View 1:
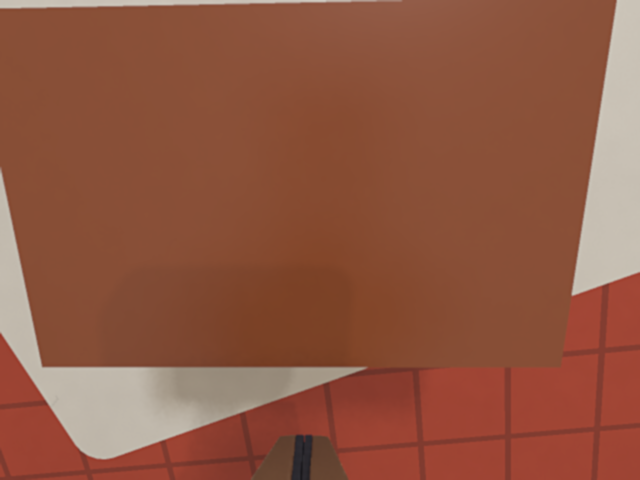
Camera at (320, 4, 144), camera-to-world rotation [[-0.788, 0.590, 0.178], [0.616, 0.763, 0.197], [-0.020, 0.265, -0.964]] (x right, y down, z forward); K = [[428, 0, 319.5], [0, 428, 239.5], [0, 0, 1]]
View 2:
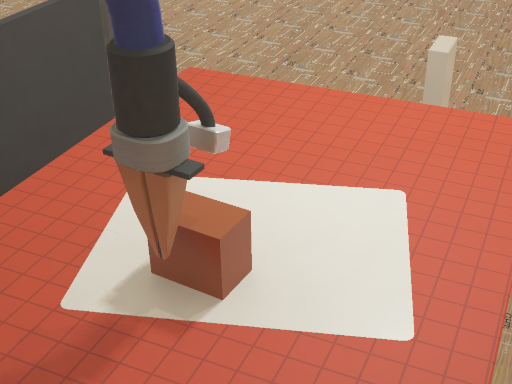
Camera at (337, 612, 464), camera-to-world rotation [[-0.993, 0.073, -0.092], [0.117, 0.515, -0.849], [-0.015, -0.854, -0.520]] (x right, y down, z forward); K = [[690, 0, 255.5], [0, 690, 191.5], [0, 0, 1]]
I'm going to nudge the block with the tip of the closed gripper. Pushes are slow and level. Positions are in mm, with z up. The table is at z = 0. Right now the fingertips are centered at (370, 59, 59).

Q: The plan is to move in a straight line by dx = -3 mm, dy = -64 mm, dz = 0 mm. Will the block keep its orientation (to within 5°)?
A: No

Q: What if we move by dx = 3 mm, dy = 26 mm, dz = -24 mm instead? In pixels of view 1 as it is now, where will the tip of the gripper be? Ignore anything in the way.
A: (353, 449)

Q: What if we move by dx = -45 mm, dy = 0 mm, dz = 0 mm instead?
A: (464, 339)
